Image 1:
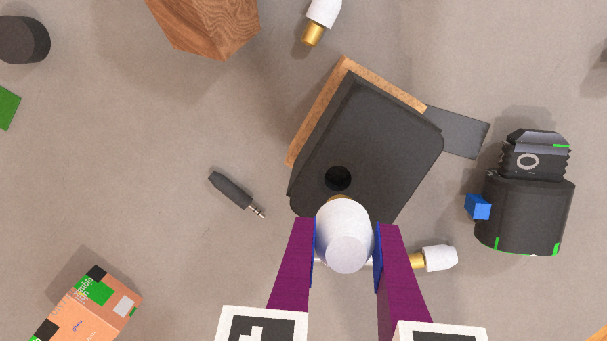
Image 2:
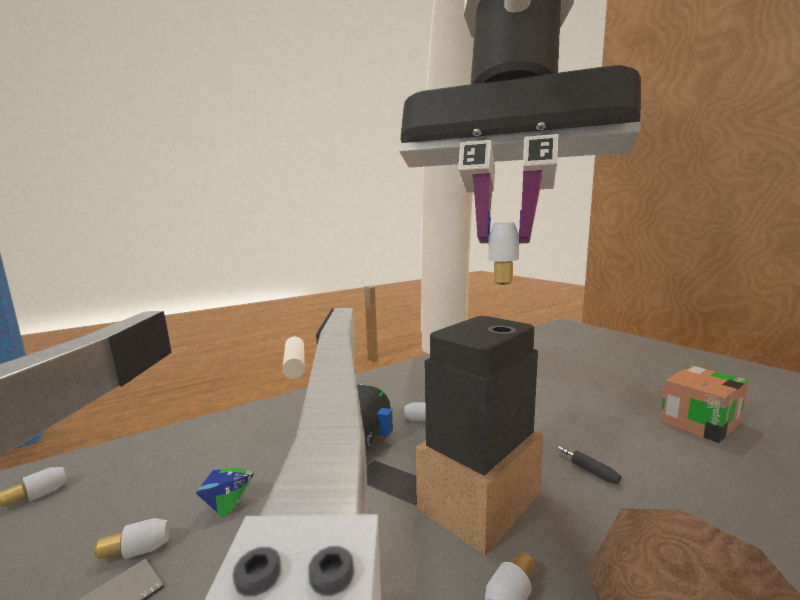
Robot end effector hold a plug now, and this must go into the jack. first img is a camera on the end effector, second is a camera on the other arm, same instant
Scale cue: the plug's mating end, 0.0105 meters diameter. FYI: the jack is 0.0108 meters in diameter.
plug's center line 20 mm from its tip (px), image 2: (503, 249)
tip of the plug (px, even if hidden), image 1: (339, 207)
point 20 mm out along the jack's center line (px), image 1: (339, 195)
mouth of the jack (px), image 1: (337, 178)
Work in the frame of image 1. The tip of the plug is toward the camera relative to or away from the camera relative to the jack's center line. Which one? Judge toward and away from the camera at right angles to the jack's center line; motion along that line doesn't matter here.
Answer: away
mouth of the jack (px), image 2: (501, 329)
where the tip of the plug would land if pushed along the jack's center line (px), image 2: (501, 328)
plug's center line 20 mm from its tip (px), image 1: (343, 232)
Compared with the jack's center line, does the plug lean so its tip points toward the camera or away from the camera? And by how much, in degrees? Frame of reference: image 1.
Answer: 0 deg
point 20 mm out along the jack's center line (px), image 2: (502, 296)
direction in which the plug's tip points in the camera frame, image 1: [0.03, -0.28, 0.96]
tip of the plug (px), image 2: (503, 283)
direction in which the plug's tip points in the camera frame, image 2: [0.04, 0.98, 0.21]
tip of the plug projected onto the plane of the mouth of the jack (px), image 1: (337, 182)
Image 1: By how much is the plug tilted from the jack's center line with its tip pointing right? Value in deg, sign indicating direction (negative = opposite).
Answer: -1
